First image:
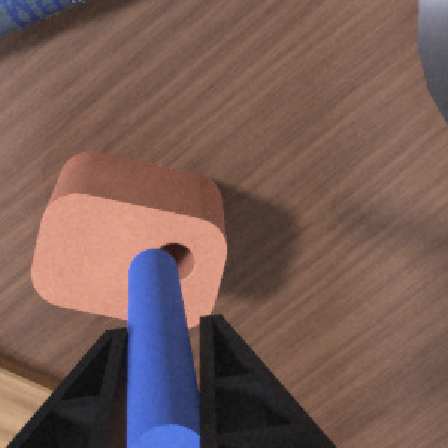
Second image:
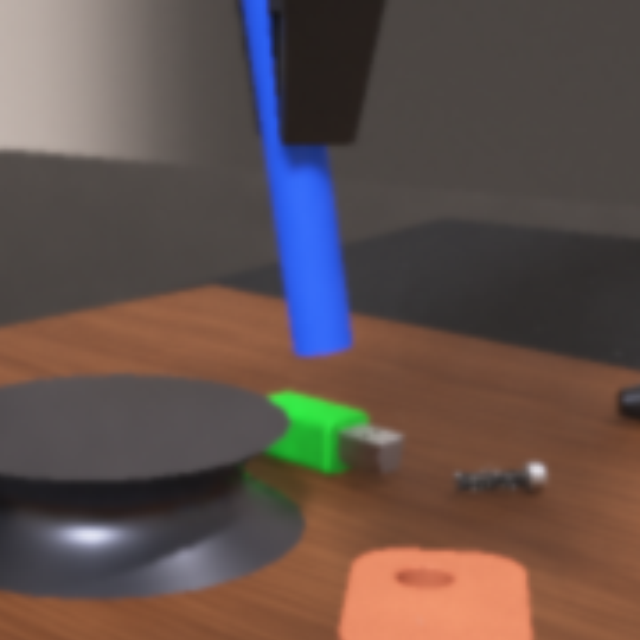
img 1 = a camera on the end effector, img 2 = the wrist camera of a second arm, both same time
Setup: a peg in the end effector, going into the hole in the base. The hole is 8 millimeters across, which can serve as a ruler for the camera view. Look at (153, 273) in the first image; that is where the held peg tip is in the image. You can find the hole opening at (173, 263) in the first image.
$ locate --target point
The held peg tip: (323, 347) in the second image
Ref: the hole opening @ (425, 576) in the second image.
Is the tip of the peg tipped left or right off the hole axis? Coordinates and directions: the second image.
Right
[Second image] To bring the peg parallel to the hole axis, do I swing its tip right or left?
Left
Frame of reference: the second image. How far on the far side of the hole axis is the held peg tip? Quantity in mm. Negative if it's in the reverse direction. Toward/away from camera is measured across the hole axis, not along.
-5
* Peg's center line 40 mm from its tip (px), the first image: (163, 403)
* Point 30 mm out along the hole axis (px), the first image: (170, 351)
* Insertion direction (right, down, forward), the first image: [-0.03, -0.23, 0.97]
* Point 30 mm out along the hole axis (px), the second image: (435, 362)
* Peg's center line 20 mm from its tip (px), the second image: (300, 185)
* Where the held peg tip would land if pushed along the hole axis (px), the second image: (319, 587)
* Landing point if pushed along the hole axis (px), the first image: (160, 190)
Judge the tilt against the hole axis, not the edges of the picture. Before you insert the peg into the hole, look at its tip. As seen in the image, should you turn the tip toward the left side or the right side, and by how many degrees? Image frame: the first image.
The right side, 3.4 degrees
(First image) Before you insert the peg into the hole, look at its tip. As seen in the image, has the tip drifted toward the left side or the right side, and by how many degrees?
The left side, 3.4 degrees
